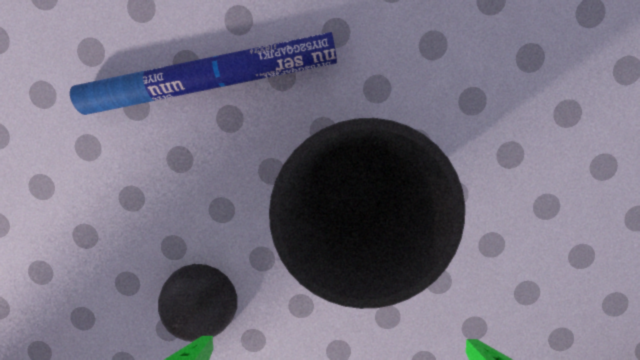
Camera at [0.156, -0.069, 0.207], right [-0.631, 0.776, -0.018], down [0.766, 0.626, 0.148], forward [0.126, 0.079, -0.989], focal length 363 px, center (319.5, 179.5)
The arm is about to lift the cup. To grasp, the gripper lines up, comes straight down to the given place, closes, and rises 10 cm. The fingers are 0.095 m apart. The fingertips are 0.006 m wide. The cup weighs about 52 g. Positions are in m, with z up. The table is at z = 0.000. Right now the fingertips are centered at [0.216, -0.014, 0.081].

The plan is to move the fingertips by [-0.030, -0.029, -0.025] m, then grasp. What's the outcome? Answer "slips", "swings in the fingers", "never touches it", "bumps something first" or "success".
success
